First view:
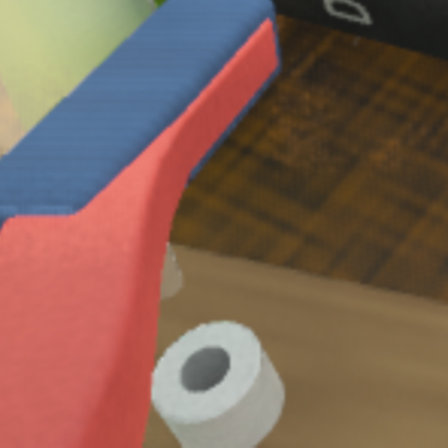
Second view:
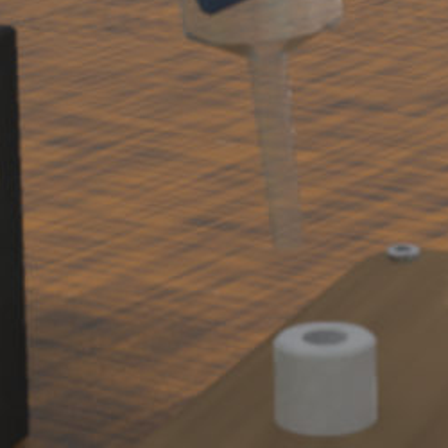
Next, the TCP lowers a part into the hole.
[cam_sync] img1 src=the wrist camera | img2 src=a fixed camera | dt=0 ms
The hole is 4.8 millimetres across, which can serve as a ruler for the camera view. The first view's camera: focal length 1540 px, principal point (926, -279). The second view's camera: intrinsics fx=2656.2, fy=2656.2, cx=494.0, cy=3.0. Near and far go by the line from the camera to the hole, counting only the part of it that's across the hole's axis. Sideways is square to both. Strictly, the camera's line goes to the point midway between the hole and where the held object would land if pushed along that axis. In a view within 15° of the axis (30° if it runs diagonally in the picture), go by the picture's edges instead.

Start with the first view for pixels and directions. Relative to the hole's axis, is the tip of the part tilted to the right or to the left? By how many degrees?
4 degrees left
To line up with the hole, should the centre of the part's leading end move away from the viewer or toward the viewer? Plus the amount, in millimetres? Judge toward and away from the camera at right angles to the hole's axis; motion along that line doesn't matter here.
3.7 mm toward
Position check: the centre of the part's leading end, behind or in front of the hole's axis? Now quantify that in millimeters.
3.7 mm behind
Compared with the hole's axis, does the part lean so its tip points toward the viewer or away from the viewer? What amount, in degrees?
4 degrees toward
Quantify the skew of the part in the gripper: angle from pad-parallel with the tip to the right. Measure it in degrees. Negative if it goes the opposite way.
0
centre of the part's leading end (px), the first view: (166, 285)
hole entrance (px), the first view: (205, 369)
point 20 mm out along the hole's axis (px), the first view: (136, 262)
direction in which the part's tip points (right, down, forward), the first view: [-0.01, 0.82, 0.58]
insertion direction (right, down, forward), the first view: [0.00, 0.75, 0.66]
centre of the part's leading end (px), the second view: (288, 247)
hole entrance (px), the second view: (325, 337)
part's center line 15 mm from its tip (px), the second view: (272, 102)
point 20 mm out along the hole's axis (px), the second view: (323, 147)
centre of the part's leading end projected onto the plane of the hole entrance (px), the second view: (289, 342)
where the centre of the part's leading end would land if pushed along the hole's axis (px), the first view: (198, 336)
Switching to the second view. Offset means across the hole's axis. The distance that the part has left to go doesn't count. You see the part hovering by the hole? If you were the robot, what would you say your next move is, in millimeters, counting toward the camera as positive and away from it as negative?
-1.3 mm
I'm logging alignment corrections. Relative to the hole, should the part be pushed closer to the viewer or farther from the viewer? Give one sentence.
It should be pushed farther from the viewer.
